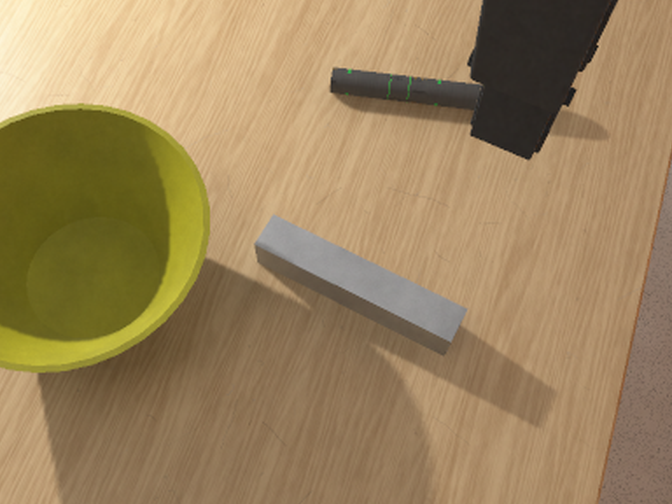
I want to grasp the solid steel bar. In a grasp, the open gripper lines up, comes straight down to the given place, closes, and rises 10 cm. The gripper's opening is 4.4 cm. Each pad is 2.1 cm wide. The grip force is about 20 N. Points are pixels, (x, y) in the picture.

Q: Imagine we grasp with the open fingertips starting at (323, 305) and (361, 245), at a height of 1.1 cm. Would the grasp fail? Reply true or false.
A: false
